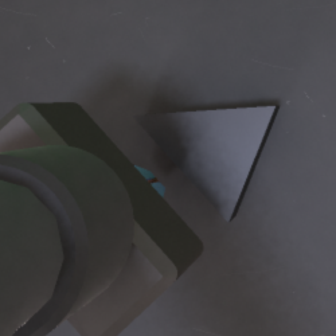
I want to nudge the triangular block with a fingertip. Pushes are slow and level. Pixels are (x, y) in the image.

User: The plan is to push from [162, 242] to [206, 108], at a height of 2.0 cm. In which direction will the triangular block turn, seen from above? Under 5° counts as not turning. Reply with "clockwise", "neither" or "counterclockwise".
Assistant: clockwise
